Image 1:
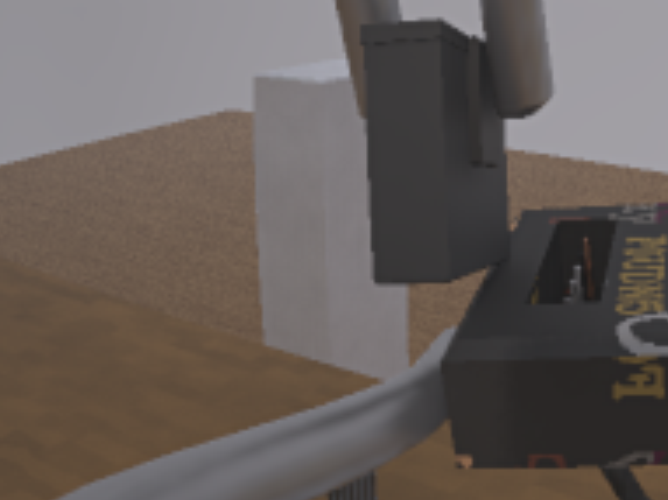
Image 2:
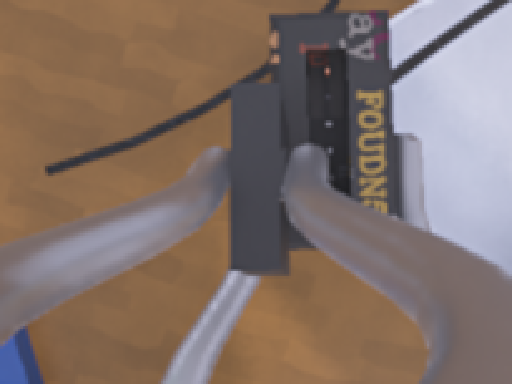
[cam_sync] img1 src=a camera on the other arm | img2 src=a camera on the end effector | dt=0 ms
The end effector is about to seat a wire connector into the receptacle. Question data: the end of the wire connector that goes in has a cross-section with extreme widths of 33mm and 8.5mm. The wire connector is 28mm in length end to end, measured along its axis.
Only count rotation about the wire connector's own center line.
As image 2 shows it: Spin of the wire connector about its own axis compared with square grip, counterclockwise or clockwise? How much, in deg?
0°
